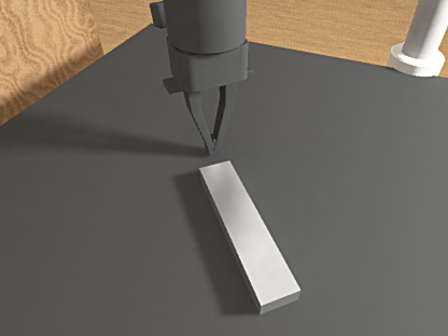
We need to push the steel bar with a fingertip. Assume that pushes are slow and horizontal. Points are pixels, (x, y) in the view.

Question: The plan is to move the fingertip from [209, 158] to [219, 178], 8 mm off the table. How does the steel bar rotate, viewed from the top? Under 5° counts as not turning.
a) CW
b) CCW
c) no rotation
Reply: c

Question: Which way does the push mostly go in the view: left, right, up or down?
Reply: down
